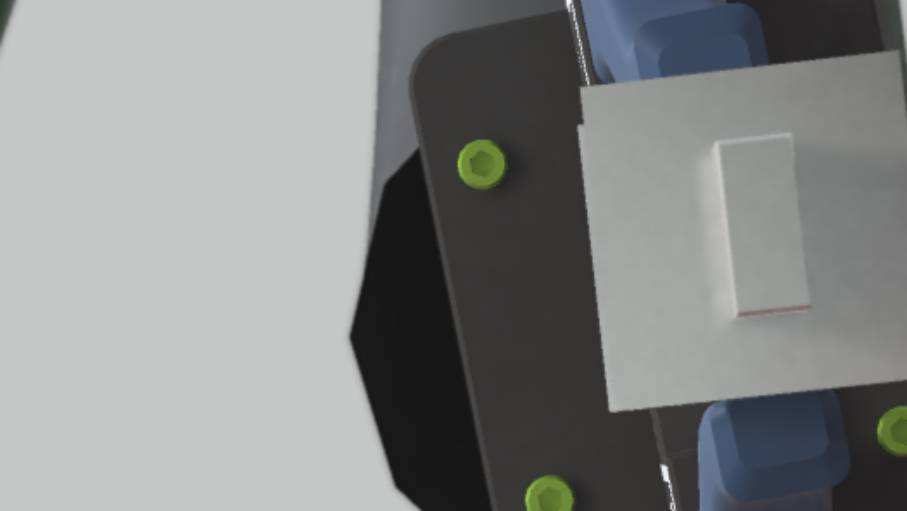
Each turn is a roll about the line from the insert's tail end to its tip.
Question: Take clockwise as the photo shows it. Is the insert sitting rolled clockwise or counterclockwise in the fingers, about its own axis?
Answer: Clockwise

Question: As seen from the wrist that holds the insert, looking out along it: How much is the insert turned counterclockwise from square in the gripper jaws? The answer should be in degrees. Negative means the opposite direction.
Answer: 5

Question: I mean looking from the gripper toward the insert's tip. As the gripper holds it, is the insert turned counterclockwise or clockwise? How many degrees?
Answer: Counterclockwise, 5°
